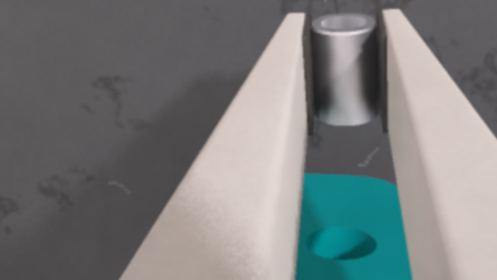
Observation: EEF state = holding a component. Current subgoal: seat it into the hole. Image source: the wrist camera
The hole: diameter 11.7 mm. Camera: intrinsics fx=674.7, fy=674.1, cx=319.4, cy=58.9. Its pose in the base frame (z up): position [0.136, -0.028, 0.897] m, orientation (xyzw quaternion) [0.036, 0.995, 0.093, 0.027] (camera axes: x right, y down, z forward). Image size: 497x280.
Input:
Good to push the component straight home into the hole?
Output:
No. Tilt the component's tail end 4° to the right and 10° away from the viewer, pivoting on its leading end. Move the component 8 mm toward the viewer. Then push it straight in.
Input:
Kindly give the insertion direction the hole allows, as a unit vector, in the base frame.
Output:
[0.10, 0.99, 0.00]
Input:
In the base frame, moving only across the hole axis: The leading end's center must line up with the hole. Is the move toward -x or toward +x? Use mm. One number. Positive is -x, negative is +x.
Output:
0
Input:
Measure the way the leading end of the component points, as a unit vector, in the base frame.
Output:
[0.04, 0.98, -0.17]
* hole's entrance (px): x=341, y=242
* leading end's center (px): x=347, y=111
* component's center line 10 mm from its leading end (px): x=345, y=56
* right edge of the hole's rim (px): x=376, y=244
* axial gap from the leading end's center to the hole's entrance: 20 mm
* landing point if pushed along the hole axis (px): x=343, y=221
